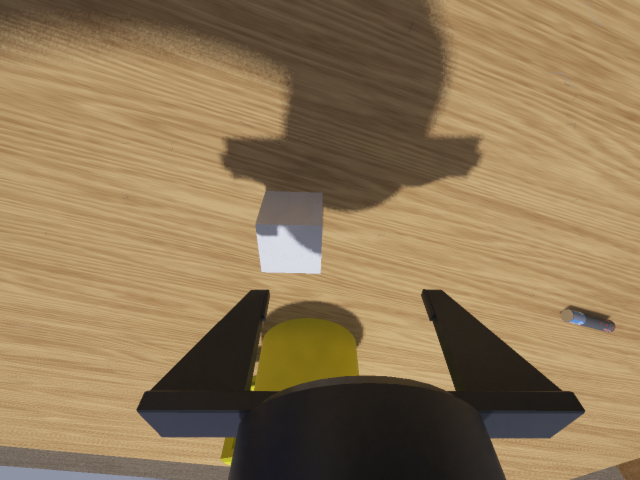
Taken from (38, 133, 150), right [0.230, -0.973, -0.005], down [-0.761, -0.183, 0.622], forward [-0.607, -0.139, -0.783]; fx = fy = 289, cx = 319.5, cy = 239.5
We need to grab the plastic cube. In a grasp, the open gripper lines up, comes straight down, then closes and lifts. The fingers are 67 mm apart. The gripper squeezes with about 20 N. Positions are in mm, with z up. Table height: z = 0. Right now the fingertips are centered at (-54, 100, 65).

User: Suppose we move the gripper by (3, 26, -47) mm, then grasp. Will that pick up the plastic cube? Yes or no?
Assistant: Yes
